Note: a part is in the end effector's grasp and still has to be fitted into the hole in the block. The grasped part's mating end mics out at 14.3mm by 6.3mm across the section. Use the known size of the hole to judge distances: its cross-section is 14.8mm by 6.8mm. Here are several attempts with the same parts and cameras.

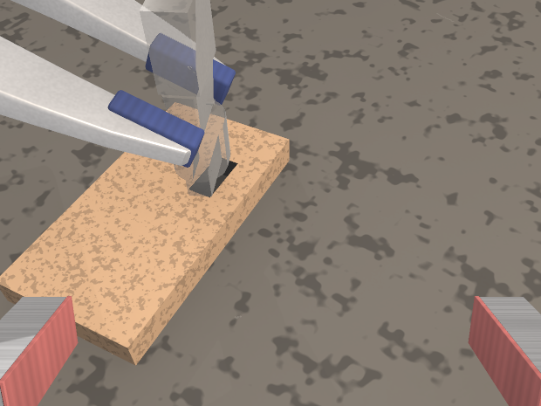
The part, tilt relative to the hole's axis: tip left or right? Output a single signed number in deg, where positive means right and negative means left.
0
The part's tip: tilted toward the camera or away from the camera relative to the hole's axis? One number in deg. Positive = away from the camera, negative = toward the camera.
0
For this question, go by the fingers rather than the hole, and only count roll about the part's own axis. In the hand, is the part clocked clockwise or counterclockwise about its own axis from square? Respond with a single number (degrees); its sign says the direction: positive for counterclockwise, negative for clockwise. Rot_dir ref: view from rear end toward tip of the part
7
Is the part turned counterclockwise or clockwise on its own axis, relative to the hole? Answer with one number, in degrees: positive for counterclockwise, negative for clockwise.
21
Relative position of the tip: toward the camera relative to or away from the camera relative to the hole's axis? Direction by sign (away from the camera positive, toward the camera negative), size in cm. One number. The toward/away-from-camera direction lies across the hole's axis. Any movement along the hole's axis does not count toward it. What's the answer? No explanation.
-0.1
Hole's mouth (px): [213, 176]
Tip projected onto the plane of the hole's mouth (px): [205, 178]

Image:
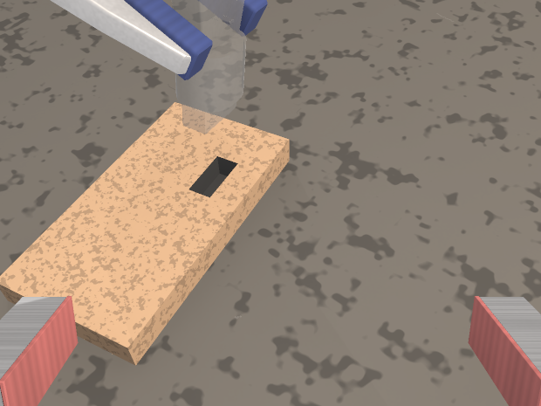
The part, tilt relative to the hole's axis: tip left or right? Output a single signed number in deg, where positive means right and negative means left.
-7
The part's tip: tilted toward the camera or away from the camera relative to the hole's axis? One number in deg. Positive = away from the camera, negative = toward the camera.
-4
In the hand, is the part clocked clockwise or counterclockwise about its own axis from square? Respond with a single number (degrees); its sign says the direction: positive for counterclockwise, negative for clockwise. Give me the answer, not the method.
-1
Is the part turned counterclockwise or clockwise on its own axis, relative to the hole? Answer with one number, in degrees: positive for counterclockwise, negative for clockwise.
0
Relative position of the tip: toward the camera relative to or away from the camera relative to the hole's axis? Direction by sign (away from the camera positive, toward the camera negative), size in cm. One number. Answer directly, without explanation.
-0.1
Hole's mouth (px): [213, 176]
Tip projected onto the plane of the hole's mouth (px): [218, 178]

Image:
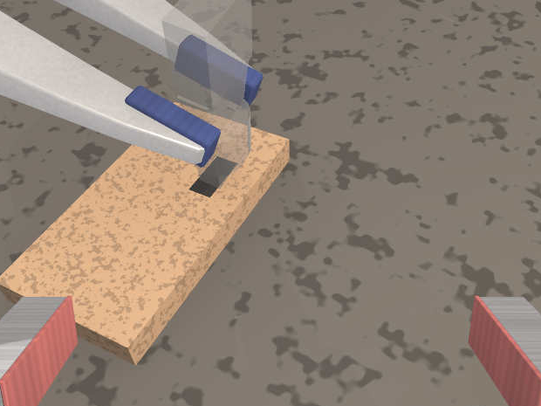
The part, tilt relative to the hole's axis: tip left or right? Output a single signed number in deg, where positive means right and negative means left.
-1
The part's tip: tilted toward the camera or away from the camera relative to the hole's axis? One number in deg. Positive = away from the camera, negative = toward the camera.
11
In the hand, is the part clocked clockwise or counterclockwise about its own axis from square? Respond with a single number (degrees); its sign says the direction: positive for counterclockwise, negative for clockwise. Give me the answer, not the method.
-5
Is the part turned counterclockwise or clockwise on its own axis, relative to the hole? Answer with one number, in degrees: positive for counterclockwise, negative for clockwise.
1
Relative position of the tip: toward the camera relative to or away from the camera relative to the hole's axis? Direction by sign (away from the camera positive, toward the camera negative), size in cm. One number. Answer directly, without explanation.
0.1
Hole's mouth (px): [213, 176]
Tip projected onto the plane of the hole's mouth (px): [223, 171]

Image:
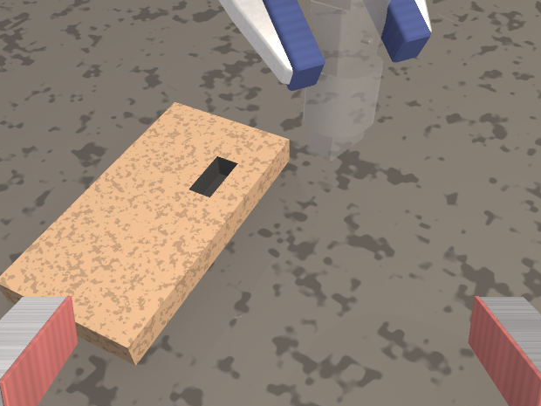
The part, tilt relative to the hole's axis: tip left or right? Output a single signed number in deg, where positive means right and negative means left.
-4
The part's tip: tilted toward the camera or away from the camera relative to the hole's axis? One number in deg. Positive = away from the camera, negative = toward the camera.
-11
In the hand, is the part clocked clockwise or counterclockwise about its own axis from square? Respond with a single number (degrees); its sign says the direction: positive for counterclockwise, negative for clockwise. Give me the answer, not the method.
29
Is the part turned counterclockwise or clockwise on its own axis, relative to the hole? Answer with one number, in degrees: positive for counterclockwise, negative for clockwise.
-10
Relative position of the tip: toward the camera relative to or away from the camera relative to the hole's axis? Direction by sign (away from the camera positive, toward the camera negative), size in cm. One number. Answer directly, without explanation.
-1.4
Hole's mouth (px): [213, 176]
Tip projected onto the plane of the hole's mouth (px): [331, 207]

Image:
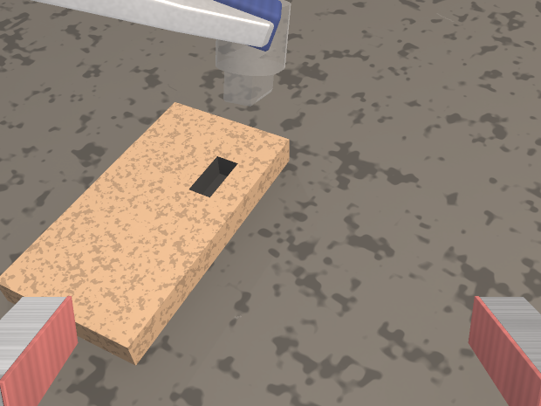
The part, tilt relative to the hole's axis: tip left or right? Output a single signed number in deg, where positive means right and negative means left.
-9
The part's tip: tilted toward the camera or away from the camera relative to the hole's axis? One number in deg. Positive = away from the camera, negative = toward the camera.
-20
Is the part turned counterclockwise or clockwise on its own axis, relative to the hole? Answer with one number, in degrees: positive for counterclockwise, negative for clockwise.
9
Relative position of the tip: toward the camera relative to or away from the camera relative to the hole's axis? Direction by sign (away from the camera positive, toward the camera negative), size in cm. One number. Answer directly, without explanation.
-0.8
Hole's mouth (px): [213, 176]
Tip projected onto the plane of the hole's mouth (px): [256, 192]

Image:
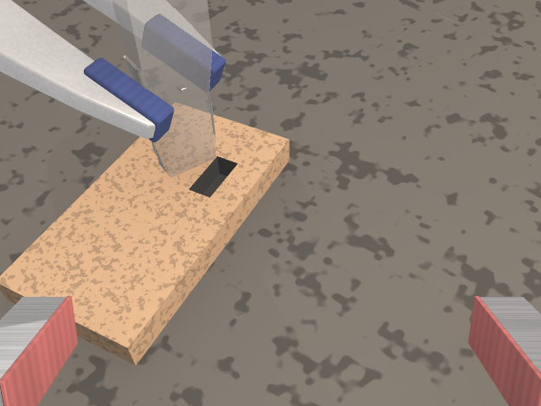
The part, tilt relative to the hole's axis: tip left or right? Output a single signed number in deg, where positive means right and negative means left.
-1
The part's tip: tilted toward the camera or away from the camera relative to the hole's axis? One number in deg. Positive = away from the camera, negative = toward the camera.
-2
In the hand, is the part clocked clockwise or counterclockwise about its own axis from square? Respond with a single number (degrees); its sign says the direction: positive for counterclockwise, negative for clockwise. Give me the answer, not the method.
-28
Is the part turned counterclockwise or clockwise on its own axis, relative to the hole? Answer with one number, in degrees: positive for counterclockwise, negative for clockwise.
-28
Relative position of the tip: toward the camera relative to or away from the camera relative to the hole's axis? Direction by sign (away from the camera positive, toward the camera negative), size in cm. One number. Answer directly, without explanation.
0.5
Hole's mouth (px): [213, 176]
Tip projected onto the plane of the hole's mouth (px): [189, 168]

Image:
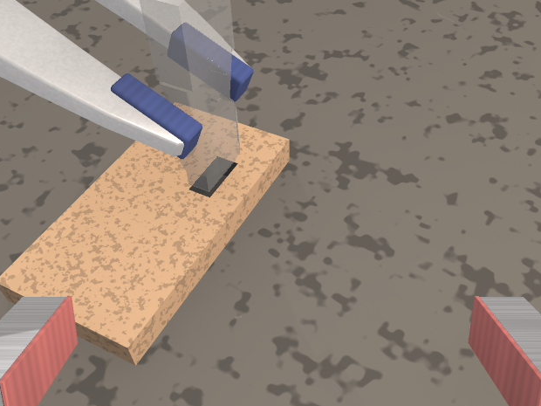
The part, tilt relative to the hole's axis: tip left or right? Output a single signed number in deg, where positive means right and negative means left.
0
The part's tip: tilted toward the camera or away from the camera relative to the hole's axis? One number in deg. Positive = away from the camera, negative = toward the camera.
0
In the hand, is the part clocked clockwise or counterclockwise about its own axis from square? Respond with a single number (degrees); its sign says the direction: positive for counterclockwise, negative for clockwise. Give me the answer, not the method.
0
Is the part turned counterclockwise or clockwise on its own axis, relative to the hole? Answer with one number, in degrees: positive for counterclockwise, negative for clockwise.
0
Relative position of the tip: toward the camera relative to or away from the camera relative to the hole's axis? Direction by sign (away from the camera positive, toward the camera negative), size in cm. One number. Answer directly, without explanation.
0.0
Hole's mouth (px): [213, 176]
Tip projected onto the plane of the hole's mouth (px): [213, 176]

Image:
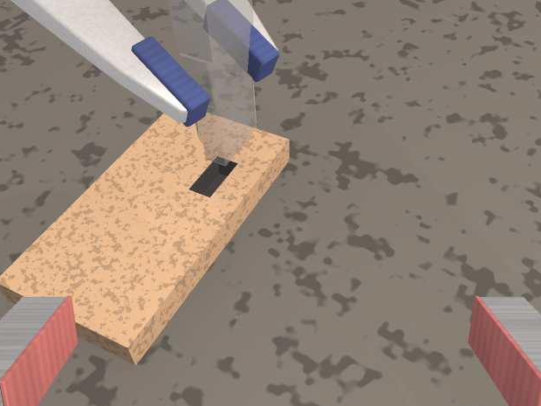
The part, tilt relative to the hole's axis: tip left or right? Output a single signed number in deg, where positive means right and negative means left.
0
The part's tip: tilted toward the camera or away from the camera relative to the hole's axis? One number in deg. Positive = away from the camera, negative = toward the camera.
0
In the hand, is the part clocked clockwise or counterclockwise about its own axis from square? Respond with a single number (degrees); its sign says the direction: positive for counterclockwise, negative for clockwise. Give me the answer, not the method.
14
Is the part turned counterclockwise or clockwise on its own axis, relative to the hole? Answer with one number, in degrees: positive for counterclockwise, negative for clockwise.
-1
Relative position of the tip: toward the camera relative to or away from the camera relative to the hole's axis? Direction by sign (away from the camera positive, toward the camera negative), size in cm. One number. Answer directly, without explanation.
0.7
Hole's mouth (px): [213, 176]
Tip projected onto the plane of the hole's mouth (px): [230, 156]
